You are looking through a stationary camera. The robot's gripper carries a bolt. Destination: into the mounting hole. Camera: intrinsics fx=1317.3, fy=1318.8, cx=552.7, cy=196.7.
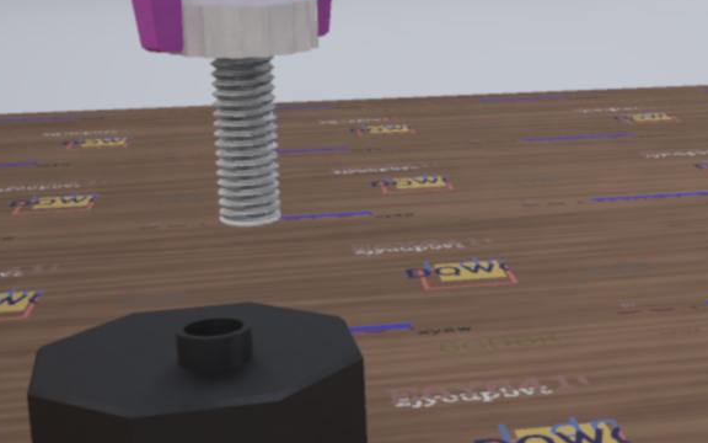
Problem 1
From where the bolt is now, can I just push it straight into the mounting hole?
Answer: Not yet. Swing the bolt's rear end 2 degrees away from the camera, pivoting on its leading end. Move the bolt 8.6 mm left and 13.5 mm away from the camera. Then slide it straight in.

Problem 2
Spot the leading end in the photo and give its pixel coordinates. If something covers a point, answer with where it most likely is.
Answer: [250, 219]

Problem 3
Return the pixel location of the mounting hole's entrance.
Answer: [213, 327]

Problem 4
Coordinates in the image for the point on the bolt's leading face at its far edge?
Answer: [249, 211]

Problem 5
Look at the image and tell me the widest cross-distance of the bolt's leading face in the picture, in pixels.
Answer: 61 px

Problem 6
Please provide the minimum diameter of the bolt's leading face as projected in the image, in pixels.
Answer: 16 px

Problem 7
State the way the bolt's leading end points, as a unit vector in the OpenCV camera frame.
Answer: [-0.01, 0.97, 0.25]

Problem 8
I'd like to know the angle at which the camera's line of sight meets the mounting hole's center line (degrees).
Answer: 73 degrees

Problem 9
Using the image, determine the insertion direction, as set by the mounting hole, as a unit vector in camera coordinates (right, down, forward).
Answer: [0.01, 0.98, 0.21]

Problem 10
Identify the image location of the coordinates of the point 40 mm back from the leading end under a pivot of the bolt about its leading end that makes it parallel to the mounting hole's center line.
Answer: [237, 11]

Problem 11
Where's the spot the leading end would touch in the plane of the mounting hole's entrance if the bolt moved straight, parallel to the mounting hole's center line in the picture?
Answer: [258, 343]

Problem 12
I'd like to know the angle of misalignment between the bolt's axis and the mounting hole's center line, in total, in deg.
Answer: 2 degrees
